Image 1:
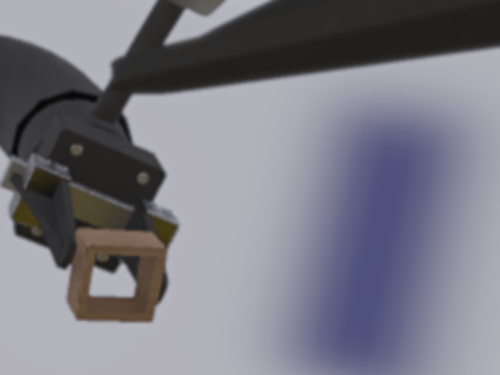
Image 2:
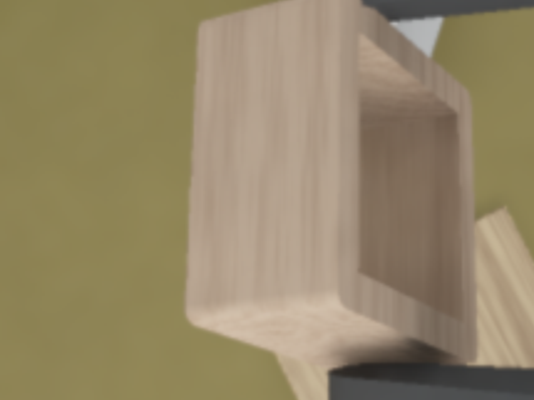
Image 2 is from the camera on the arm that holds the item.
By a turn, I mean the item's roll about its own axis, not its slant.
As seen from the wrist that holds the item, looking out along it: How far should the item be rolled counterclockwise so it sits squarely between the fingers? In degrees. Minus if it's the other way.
+17
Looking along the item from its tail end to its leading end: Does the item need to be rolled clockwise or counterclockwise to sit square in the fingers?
Counterclockwise
